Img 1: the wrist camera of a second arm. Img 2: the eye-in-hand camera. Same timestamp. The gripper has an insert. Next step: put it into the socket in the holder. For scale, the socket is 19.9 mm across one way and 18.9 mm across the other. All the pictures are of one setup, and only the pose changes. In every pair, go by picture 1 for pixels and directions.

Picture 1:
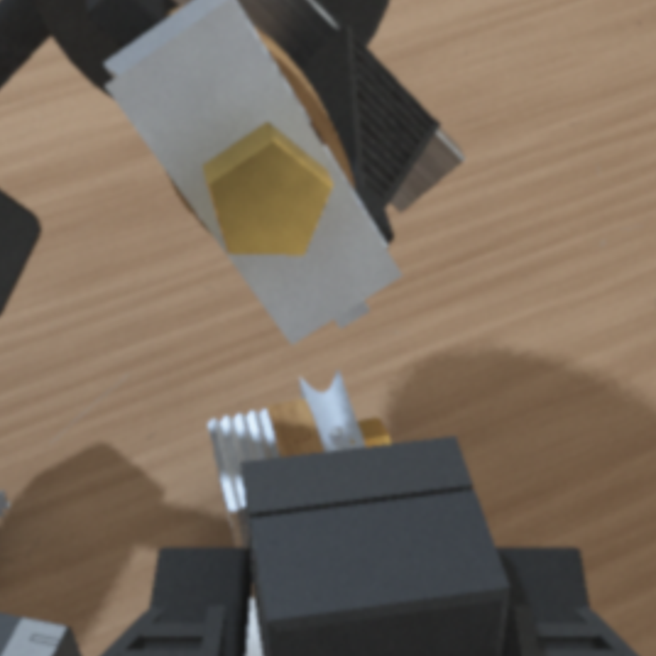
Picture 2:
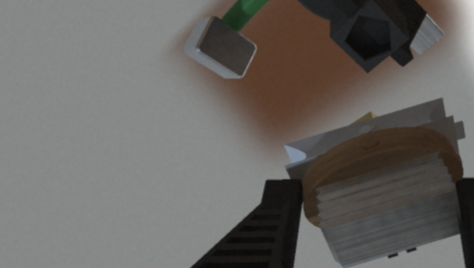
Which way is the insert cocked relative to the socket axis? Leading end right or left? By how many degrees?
1.6 degrees right

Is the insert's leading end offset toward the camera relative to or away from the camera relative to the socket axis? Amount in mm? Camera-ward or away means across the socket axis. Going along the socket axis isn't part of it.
4.3 mm toward

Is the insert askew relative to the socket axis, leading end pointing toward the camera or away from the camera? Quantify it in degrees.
8.3 degrees toward

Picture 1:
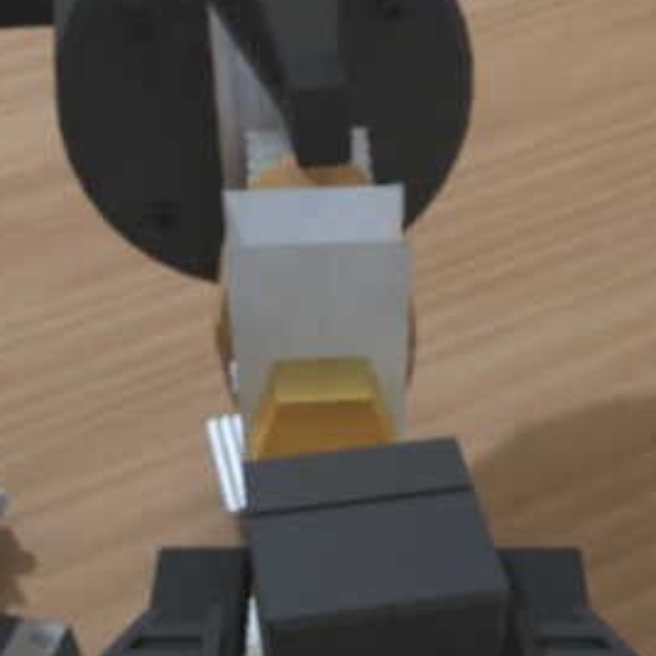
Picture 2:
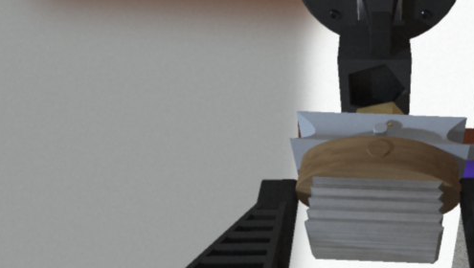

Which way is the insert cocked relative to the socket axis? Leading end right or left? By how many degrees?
6.6 degrees left

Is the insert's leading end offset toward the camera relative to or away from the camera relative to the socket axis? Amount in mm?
2.5 mm away

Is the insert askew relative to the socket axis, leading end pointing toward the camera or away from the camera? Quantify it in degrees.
2.6 degrees away

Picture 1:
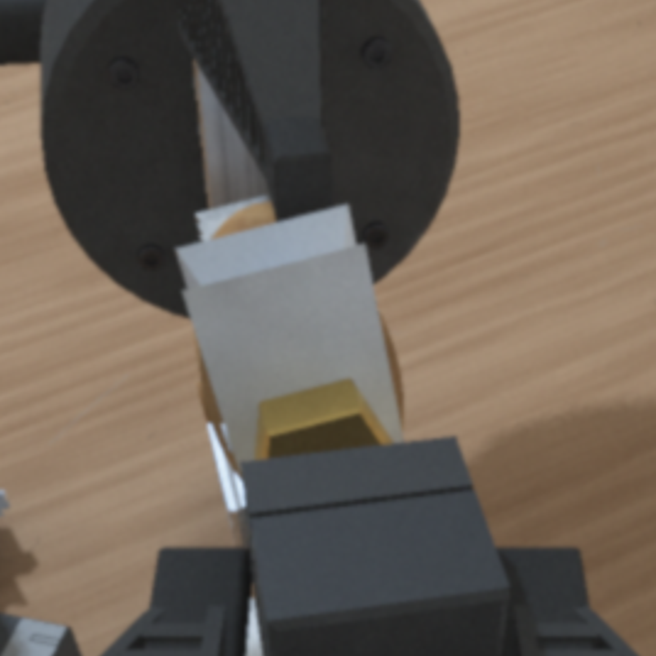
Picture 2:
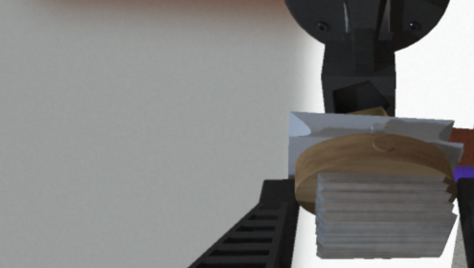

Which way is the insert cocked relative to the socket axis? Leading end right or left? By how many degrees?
1.4 degrees right

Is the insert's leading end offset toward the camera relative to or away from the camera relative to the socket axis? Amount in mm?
2.8 mm away

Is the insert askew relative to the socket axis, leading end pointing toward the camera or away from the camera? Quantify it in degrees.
6.5 degrees toward
